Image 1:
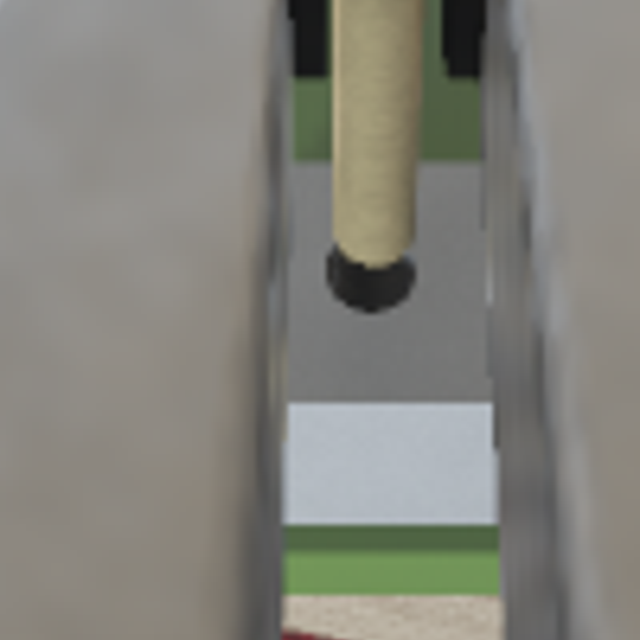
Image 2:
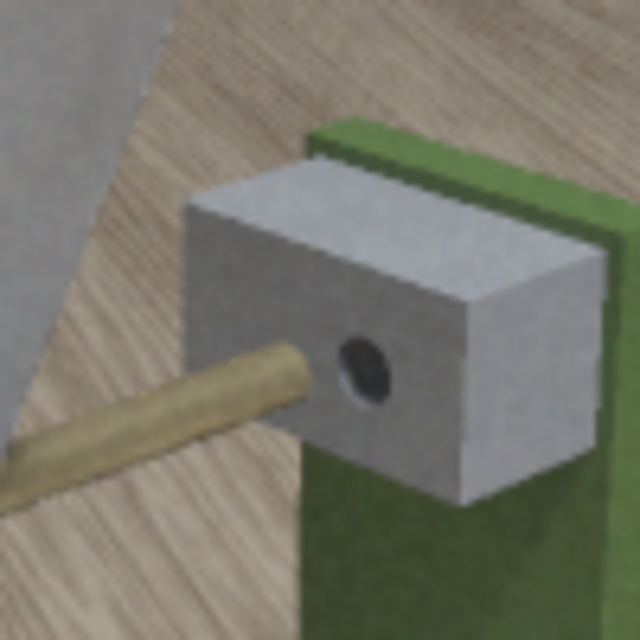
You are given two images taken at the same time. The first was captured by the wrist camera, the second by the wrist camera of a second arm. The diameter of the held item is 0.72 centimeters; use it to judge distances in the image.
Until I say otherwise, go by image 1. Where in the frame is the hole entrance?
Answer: (371, 270)
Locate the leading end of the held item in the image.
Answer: (374, 228)
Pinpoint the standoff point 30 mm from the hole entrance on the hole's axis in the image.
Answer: (374, 73)
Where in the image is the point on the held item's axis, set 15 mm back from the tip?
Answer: (376, 127)
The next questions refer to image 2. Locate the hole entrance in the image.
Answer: (363, 372)
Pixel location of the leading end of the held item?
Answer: (287, 373)
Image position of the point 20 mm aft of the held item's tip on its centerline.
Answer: (153, 423)
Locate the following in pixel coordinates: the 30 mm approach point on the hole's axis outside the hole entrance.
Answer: (169, 447)
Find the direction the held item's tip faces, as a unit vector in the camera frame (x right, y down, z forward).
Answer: [0.74, -0.27, 0.61]
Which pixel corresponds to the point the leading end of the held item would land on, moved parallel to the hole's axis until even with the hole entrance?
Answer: (363, 344)
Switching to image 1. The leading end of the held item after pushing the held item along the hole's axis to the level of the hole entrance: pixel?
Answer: (373, 303)
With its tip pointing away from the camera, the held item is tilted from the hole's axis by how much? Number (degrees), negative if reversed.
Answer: 0
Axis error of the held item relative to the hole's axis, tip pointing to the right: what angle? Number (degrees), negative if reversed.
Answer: 0
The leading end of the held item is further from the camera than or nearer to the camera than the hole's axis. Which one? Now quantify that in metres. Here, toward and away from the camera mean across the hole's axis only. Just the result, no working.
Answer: 0.0033 m nearer
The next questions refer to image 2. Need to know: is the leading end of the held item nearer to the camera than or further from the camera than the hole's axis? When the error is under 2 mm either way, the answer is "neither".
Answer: neither
